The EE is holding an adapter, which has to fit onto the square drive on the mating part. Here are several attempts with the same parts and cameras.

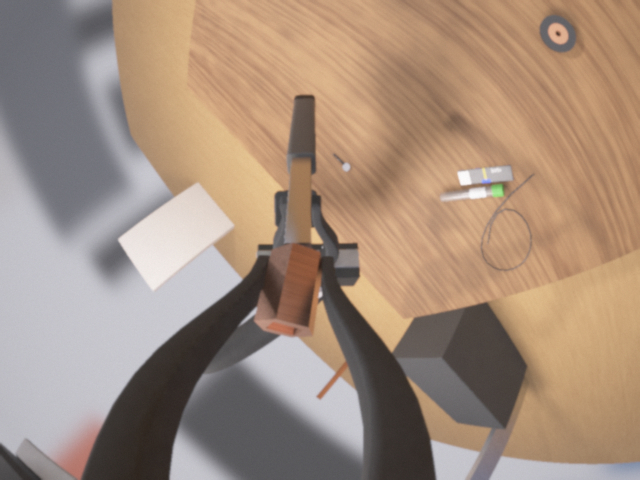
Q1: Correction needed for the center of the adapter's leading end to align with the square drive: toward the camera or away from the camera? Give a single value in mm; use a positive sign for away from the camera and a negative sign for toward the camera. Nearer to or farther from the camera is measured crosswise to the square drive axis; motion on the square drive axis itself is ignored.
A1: 0.0
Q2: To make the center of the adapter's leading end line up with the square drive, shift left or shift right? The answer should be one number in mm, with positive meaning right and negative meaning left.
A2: 0.0
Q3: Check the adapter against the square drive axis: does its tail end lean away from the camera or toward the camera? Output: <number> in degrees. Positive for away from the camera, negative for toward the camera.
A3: 1
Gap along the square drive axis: 4.4 mm

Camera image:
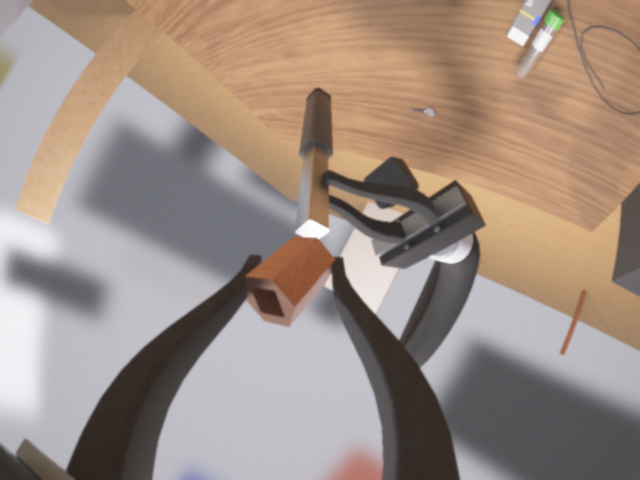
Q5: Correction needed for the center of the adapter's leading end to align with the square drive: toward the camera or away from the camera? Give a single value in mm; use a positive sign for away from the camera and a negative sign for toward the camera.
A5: -1.8
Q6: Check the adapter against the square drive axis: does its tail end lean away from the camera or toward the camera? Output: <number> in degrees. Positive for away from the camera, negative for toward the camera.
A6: -23
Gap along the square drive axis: 14.7 mm

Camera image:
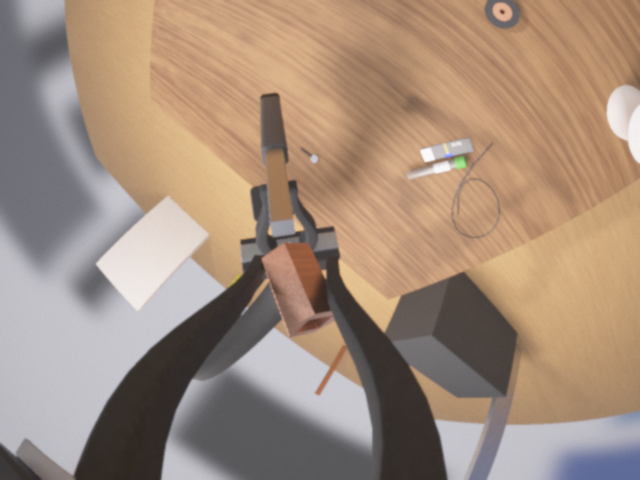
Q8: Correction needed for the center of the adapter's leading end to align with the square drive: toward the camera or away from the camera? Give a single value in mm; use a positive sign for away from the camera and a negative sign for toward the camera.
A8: 4.5
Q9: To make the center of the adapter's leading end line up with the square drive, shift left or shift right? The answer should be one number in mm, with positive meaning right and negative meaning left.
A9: 0.2
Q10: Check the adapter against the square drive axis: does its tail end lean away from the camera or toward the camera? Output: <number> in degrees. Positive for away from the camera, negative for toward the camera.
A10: 0
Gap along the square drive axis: 21.7 mm

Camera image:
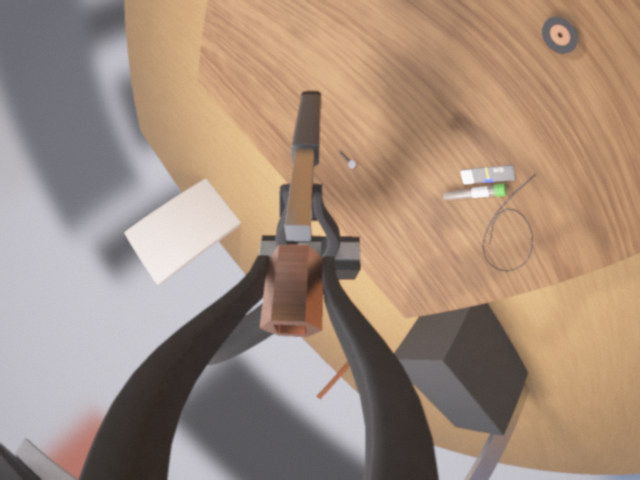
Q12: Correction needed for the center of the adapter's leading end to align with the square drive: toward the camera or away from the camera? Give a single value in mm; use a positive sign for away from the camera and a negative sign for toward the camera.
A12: 0.0
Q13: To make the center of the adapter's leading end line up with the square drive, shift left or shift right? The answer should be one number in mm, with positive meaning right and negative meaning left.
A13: 0.0
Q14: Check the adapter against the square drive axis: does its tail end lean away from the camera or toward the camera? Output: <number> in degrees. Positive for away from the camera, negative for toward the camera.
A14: 0
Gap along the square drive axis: 14.6 mm

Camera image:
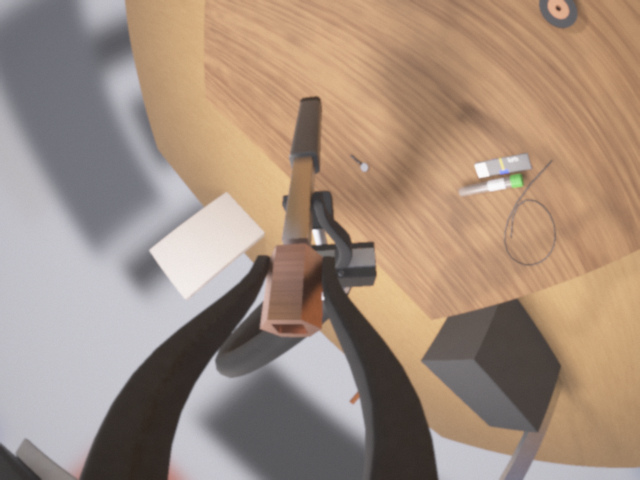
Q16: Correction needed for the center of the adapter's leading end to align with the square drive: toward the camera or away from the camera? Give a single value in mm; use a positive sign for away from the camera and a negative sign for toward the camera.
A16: -0.1
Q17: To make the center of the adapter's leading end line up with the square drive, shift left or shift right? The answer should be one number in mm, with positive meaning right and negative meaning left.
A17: 0.0
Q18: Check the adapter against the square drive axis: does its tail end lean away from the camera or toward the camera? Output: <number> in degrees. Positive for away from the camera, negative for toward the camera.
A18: 0
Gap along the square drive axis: 6.7 mm
